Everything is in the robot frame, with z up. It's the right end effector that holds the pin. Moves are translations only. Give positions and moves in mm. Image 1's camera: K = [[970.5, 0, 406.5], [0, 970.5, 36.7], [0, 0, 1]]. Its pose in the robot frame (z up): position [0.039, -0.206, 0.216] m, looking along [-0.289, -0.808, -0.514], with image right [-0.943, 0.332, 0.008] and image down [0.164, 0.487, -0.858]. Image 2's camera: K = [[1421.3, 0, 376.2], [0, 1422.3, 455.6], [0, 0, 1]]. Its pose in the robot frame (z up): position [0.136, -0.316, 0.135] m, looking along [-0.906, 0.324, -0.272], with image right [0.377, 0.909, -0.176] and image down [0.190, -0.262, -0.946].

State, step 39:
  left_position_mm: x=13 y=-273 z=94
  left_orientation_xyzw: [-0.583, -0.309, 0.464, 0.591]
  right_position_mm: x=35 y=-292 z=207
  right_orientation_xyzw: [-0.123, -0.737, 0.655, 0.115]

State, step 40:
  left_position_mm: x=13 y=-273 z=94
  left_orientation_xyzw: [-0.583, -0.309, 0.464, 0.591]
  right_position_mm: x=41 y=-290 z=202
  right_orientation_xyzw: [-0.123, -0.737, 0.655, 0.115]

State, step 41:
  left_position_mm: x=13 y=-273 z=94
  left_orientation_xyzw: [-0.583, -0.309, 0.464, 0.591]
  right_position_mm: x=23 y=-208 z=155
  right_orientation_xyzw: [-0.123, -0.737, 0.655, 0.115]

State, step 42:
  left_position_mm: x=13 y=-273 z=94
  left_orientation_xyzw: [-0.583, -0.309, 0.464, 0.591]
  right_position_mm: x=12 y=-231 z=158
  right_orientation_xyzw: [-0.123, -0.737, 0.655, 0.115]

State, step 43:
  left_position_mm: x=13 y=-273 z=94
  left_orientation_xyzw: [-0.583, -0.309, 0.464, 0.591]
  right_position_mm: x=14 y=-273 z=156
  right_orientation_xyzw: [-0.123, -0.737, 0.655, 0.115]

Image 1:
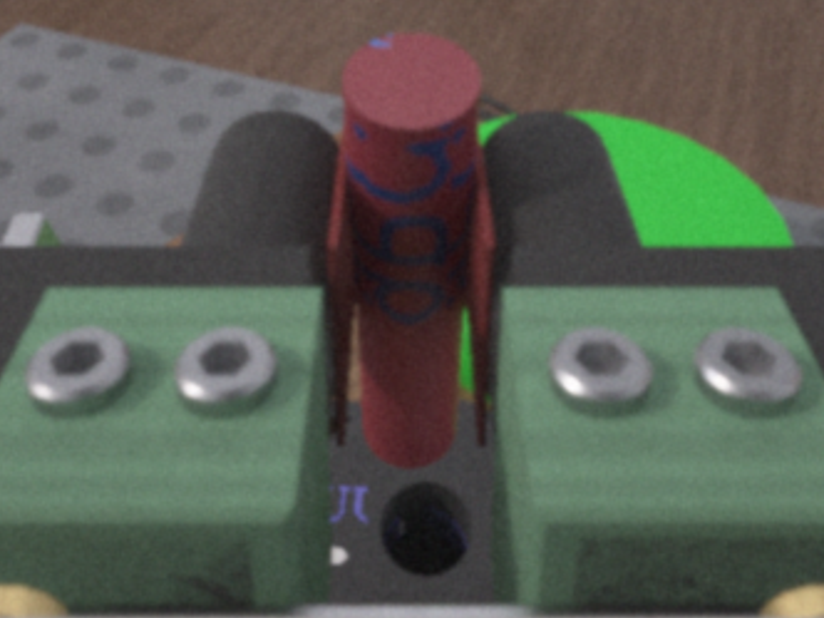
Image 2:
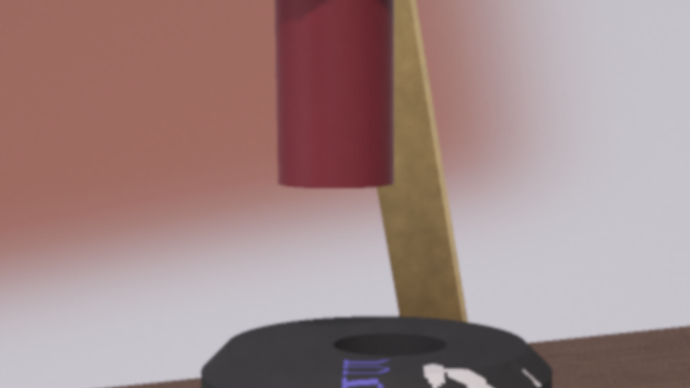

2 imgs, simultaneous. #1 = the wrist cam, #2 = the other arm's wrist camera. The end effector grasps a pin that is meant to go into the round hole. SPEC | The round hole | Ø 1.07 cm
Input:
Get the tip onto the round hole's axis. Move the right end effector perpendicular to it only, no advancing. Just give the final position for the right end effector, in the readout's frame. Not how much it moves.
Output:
x=14 y=-268 z=155
